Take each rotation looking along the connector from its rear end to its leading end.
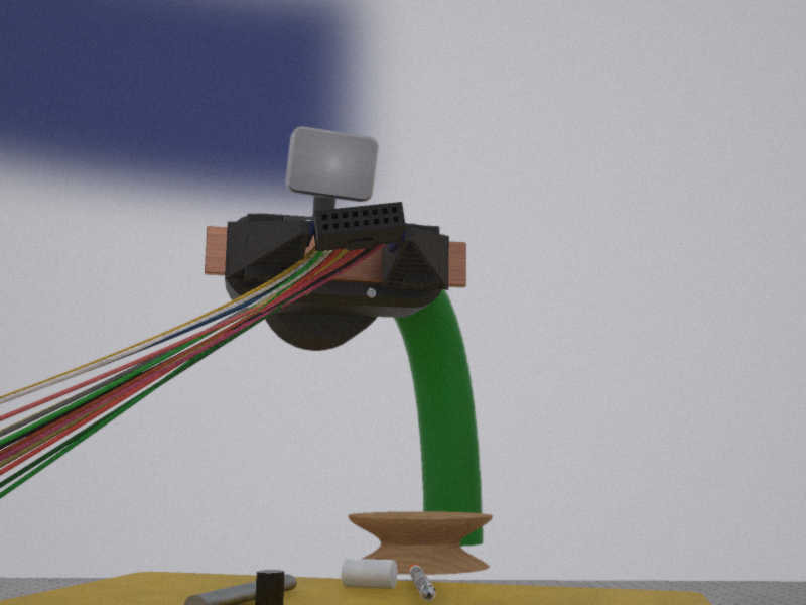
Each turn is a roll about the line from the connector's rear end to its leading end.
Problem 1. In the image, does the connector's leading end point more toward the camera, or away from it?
toward
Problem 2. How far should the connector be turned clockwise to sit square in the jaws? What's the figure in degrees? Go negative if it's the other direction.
-9
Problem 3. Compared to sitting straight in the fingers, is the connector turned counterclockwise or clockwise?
clockwise
